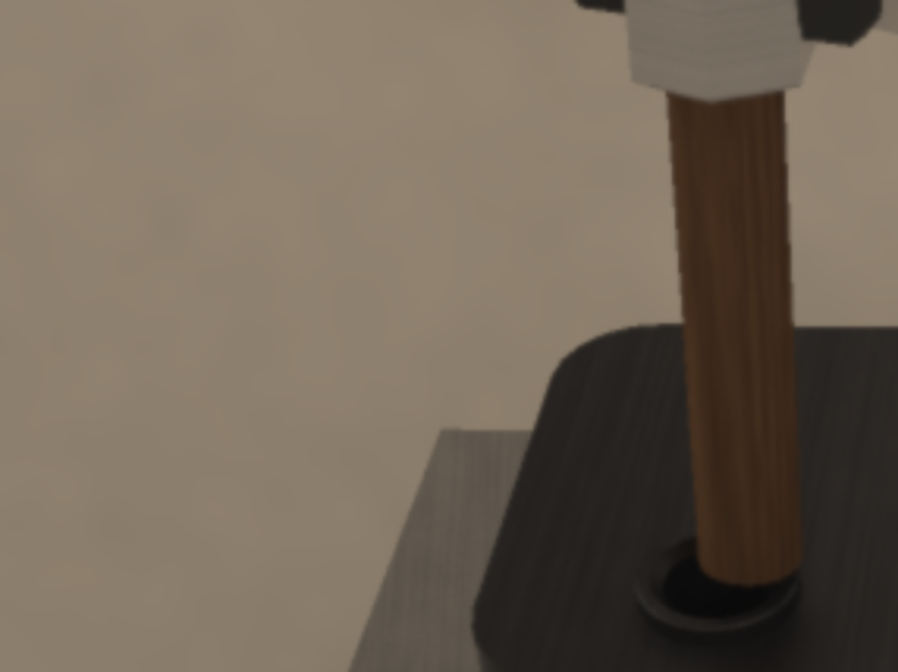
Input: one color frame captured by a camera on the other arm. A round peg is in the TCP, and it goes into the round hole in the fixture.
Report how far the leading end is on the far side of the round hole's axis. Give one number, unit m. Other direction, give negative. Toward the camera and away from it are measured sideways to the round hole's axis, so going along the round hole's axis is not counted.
-0.0007
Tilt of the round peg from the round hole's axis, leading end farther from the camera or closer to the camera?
closer
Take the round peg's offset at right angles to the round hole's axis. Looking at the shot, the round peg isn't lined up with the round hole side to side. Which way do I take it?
Left
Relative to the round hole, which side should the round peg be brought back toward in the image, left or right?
Left
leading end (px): (751, 557)
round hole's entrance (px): (717, 574)
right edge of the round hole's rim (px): (773, 568)
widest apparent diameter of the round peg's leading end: 103 px
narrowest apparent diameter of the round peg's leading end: 53 px
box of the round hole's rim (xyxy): [661, 539, 773, 610]
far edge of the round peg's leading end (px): (747, 531)
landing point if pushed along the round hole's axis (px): (753, 574)
